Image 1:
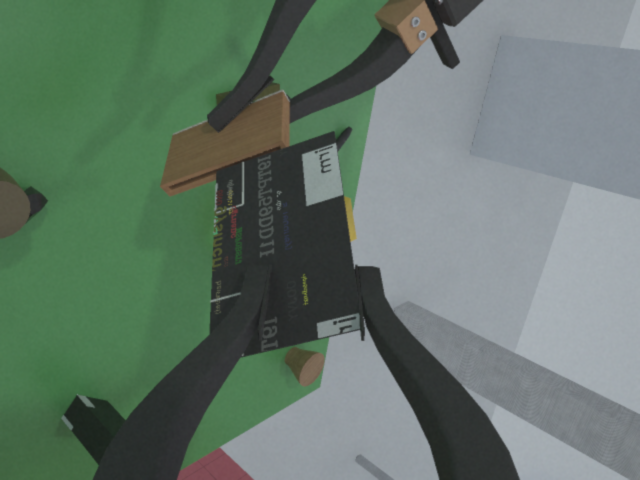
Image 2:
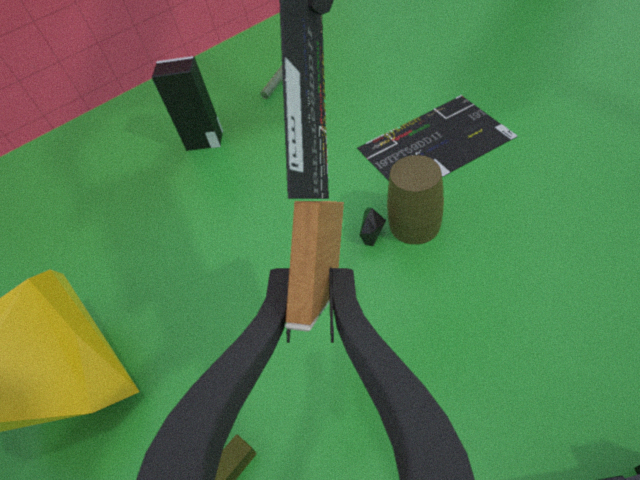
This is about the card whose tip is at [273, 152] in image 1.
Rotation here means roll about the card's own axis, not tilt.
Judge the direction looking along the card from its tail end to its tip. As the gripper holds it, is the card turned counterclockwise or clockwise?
counterclockwise
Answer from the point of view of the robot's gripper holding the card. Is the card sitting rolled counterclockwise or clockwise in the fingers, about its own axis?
counterclockwise
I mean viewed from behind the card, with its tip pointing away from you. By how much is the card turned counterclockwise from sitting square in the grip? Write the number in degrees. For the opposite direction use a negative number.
21
